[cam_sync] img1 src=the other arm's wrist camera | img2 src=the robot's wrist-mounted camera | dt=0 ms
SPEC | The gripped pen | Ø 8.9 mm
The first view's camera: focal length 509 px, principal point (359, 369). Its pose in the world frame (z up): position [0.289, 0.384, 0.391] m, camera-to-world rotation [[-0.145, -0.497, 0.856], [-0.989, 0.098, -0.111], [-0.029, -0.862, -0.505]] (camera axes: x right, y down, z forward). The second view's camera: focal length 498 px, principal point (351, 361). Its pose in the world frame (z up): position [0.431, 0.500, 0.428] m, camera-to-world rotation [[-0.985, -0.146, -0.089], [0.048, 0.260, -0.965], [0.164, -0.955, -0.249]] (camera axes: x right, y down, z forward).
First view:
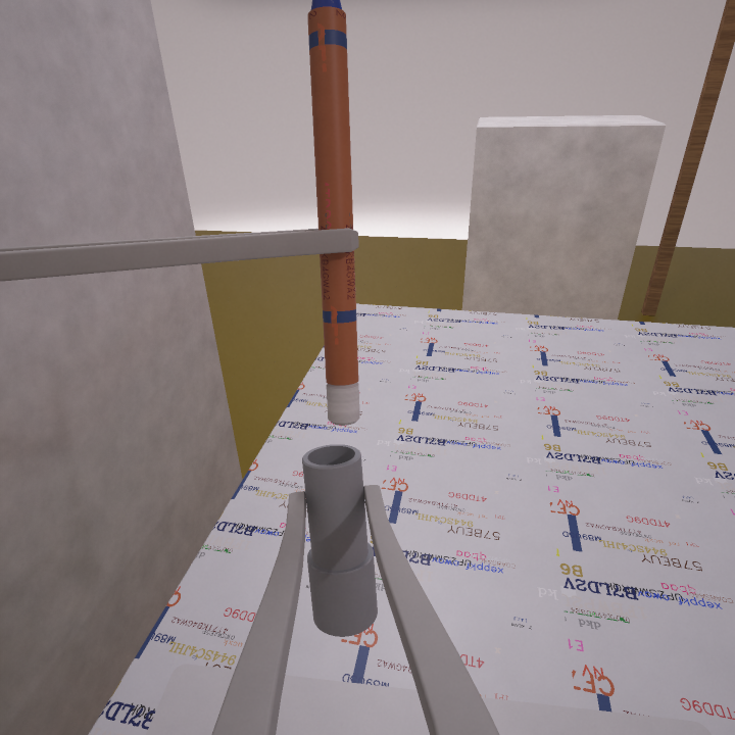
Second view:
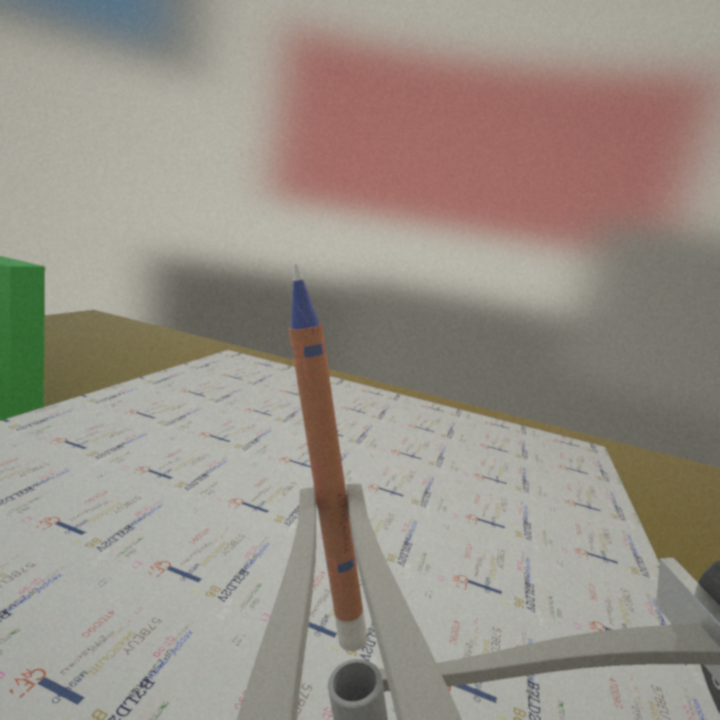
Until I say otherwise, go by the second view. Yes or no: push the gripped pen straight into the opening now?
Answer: No. Tilt the gripped pen's rear end 2° toward the camera, pivoting on its leading end. Move the gripped pen 4.2 mm toward the camera. Then guide it straight in.
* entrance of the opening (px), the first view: (331, 455)
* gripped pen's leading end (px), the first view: (344, 421)
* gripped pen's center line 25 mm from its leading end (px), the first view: (340, 332)
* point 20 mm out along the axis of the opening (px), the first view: (325, 387)
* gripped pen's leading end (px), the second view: (353, 642)
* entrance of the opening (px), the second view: (354, 681)
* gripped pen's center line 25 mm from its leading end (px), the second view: (342, 572)
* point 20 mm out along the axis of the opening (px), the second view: (345, 627)
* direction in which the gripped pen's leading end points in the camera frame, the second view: [0.13, 0.96, 0.23]
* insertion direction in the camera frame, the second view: [0.13, 0.96, 0.26]
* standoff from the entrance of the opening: 10.1 mm
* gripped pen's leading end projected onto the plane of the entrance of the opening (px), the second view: (357, 668)
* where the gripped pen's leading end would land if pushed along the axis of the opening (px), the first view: (346, 455)

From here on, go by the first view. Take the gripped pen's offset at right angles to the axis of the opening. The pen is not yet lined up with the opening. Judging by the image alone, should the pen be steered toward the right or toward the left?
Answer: Toward the left

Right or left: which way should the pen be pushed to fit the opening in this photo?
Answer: It should be pushed to the left.
